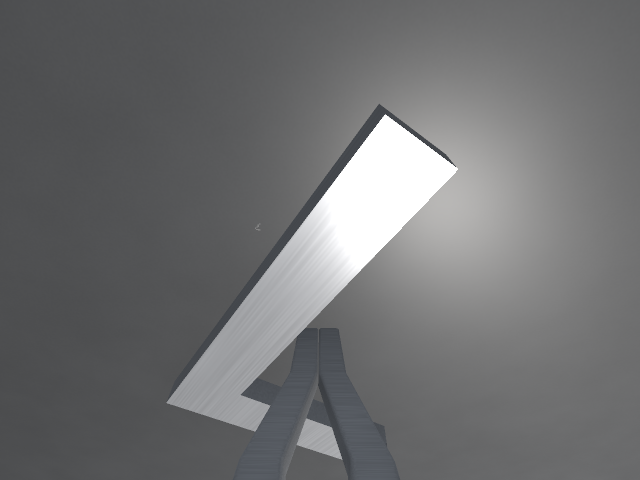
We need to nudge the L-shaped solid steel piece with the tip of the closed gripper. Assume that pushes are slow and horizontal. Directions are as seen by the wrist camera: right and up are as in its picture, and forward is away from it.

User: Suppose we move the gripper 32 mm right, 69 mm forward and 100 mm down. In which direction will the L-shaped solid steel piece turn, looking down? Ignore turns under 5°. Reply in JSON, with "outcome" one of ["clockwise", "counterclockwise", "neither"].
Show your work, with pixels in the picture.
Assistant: The push goes from [318, 336] to [369, 464].
In the picture, it goes mostly down.
The center of mass is at [288, 356].
The push's line passes right of the center of mass.
Pushing down, right of the center of mass, turns it clockwise.
Answer: {"outcome": "clockwise"}

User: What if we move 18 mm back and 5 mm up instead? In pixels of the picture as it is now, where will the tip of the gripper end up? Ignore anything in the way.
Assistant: [318, 338]
